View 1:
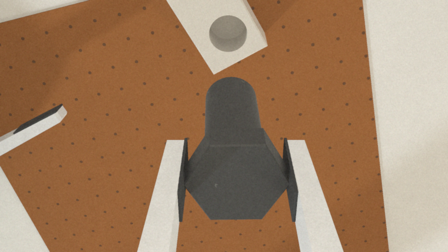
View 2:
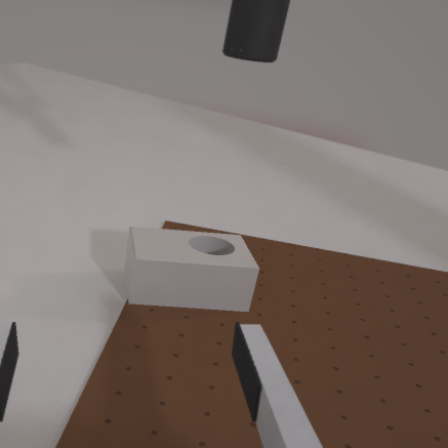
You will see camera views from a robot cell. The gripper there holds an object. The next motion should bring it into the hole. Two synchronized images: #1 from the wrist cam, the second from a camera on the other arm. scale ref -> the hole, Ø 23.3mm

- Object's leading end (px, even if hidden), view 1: (230, 98)
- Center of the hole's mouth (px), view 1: (228, 33)
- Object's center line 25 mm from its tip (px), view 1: (232, 126)
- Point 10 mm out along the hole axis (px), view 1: (228, 39)
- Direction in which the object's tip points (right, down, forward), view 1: [-0.02, -0.51, 0.86]
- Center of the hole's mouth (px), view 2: (211, 245)
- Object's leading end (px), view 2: (248, 58)
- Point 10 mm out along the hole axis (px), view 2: (215, 226)
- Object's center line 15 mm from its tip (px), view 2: (256, 19)
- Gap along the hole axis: 86.9 mm
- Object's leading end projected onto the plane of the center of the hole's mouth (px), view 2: (211, 245)
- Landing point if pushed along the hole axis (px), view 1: (228, 33)
